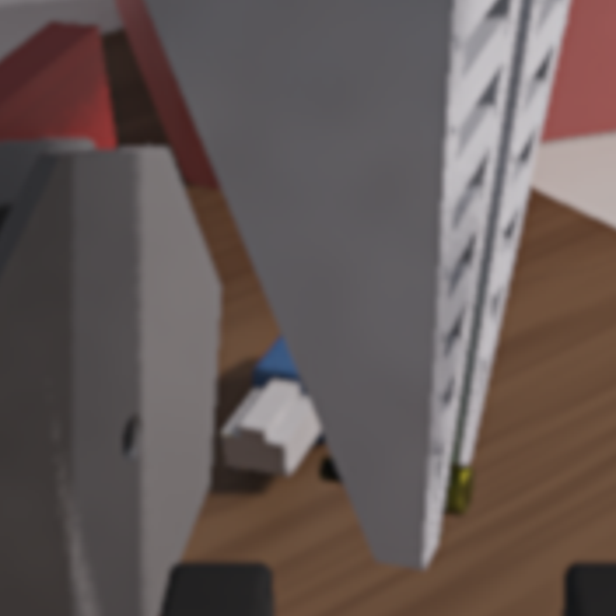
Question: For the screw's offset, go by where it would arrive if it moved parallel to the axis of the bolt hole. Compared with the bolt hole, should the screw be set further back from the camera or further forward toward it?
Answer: Further back
